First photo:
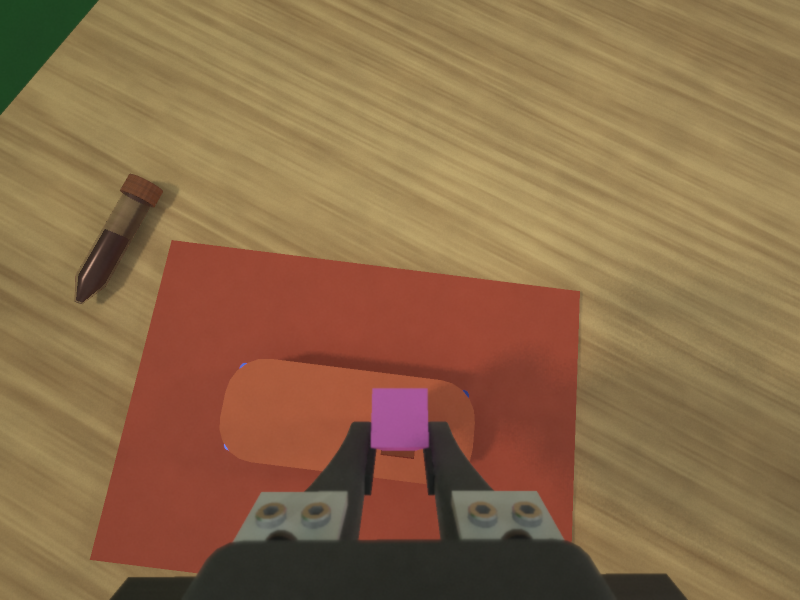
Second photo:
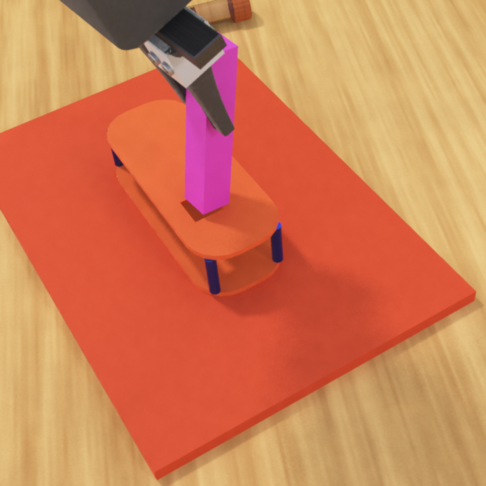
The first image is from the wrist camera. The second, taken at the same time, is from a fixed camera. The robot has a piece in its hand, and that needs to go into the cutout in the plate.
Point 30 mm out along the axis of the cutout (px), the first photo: [400, 451]
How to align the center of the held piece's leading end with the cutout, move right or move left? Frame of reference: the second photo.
Left
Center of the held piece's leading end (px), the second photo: [206, 200]
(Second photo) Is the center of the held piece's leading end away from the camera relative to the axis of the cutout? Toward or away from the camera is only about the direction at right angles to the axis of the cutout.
Yes
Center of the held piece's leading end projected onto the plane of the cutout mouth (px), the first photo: [399, 432]
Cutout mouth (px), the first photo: [399, 439]
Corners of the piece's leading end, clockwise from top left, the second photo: [184, 197], [210, 186], [229, 203], [203, 214]
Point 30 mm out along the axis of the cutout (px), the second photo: [193, 154]
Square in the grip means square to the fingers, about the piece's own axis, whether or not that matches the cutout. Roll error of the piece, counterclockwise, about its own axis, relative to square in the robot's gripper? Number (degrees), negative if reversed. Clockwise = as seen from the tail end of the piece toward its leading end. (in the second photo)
0.0
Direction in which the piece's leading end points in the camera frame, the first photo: [-0.01, 0.37, 0.93]
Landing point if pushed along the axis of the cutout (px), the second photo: [207, 202]
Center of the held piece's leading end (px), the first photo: [399, 433]
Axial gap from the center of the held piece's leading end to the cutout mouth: 0.1 cm
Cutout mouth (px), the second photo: [201, 205]
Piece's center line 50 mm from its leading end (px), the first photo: [399, 424]
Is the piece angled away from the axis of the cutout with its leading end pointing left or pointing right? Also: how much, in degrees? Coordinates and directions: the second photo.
Left, 8.2°
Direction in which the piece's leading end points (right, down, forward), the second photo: [-0.05, 0.74, 0.67]
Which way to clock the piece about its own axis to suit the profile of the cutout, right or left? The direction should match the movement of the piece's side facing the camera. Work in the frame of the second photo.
Left
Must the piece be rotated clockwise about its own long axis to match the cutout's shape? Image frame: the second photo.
Yes
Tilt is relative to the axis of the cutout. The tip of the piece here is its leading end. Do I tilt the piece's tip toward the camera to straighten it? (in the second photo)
No.
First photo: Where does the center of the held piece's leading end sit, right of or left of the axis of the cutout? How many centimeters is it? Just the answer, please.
0.0 cm
